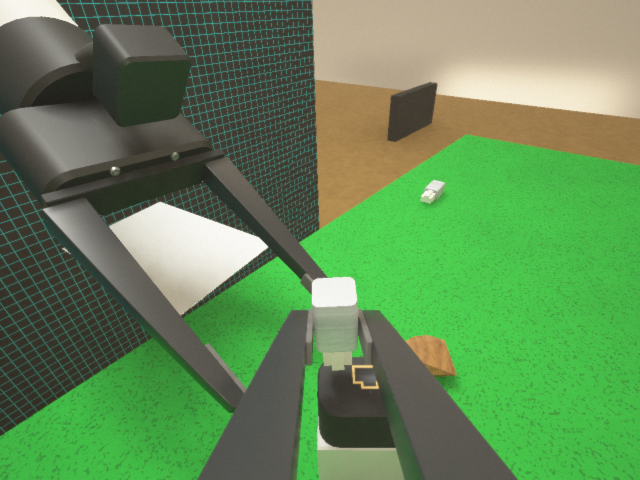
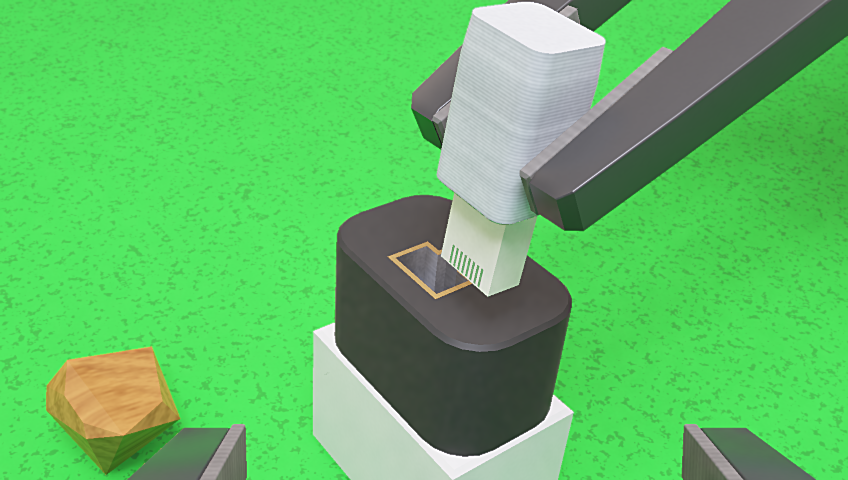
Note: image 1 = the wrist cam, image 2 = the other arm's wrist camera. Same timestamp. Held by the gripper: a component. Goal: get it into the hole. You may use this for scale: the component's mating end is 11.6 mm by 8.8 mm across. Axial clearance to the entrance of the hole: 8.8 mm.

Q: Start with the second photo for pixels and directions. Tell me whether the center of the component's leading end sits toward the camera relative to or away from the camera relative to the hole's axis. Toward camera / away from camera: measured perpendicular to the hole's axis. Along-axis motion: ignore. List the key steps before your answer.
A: The second photo: tip at x=479, y=271, hole at x=431, y=269
The first photo: tip at x=337, y=358, hole at x=368, y=374
Let g be the gap along the axis, d the offset away from the second photo's camera, and s the offset to the right in the second photo
s ≈ 7.9 mm
In the second photo it looks 0.4 mm out along the axis: 0.8 g + 0.6 d - 0.02 s = 0.4
In the first photo it looks 4.4 mm out along the axis: 0.58 g - 0.44 d - 0.69 s = 4.4
Solving: g = 8.8 mm, d = -10.8 mm
=> Toward
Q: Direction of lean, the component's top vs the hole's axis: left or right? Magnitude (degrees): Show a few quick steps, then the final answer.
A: Tip at x=479, y=271
30 mm back along its center line: x=520, y=102
If it were straight, that would be at x=501, y=102
The difference has a component of 18.4 px right
At about 7.11 px/mm, that's 18.4 / 7.11 = 2.6 mm
Its top leans asin(2.6 / 30) = 5° that way, so its tip points left
=> Right, 5 deg
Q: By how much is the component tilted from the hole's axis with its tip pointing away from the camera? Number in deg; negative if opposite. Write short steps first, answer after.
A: If it were straight, the component would be seen about 53° from end-on
It's seen about 55° from end-on
Its top leans 55 - 53 = 2° away from the camera, so its tip points toward the camera
=> -2
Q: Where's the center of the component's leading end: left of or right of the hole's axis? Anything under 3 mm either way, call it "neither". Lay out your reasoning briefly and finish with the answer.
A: Tip at x=479, y=271, hole at x=431, y=269
Gap along the axis ≈ 8.8 mm
Pushed straight in, it lands at x=473, y=314
Its miss has a component of 46.7 px right
Scale that way ≈ 5.89 px/mm
Offset = 46.7 / 5.89 = 7.9 mm
=> Right
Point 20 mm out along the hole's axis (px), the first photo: x=371, y=343
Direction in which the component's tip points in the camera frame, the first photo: [0.06, 0.78, 0.62]
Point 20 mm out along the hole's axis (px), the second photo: x=440, y=171
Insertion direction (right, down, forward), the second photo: [-0.07, 0.81, 0.58]
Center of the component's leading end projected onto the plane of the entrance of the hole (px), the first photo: x=337, y=371
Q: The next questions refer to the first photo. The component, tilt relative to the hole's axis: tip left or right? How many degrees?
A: Right, 2 deg
